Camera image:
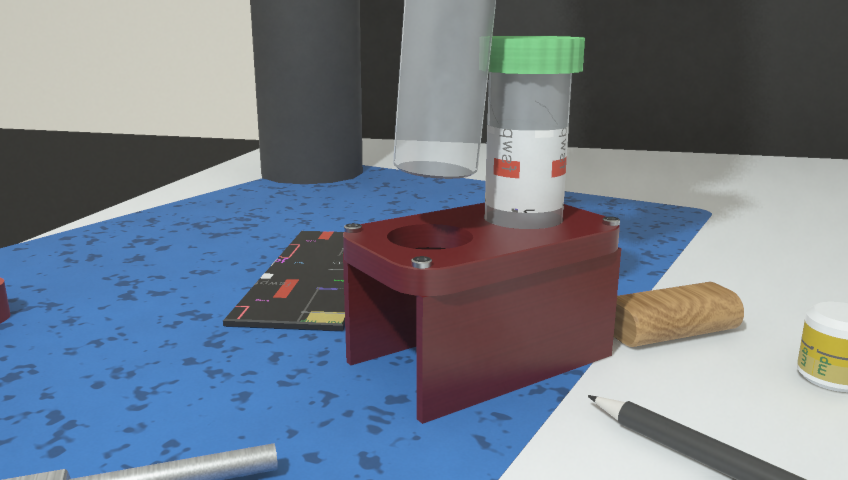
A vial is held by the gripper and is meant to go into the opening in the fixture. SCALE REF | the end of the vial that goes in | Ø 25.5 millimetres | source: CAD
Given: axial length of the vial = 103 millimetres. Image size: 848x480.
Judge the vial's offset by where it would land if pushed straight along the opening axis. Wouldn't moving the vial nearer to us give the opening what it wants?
Yes
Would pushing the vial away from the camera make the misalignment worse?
Yes
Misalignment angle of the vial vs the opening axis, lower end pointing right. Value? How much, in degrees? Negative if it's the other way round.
-5
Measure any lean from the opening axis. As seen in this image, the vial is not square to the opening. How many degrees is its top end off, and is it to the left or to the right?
5 degrees, to the right
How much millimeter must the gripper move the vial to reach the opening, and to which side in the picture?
1.4 mm to the left
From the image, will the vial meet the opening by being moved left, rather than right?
Yes
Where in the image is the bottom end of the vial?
(435,169)
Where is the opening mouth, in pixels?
(430,236)
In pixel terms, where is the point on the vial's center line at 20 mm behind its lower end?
(441,102)
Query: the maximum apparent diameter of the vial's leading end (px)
76
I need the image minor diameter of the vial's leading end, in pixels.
16
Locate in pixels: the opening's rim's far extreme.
(430,224)
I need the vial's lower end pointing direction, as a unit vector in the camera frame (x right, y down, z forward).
[-0.08, 0.95, 0.31]
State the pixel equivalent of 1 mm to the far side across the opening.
1.0
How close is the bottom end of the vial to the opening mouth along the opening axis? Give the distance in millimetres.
19.5 mm
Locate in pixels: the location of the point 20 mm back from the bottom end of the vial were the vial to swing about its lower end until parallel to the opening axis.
(435,102)
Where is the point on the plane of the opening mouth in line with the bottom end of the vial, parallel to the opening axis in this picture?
(434,231)
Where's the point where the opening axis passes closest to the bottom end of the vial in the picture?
(430,172)
